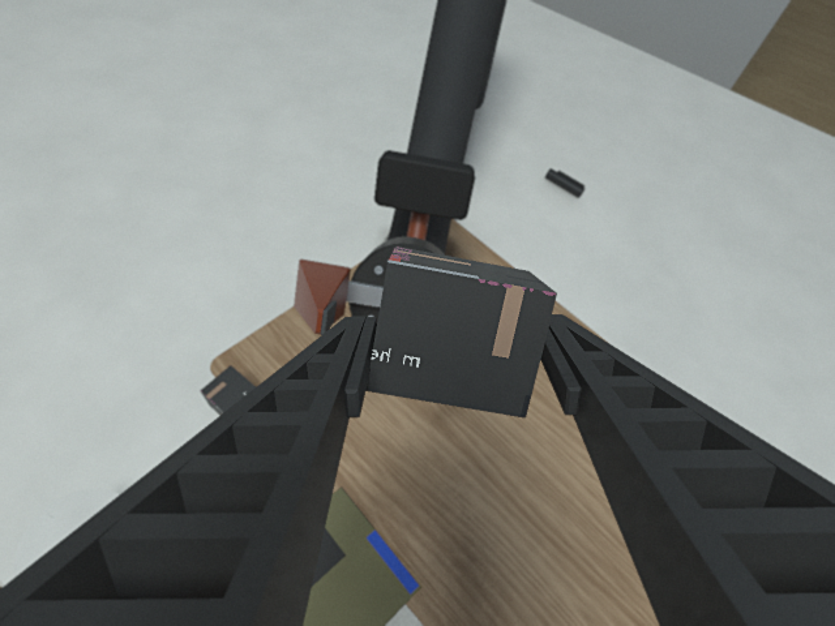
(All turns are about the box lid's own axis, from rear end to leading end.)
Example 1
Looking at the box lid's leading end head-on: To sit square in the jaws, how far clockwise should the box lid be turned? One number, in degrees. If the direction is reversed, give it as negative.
11
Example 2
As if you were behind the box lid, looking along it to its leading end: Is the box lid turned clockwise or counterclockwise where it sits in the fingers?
clockwise
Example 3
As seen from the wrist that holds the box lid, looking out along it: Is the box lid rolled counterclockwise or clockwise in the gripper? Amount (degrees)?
11° clockwise
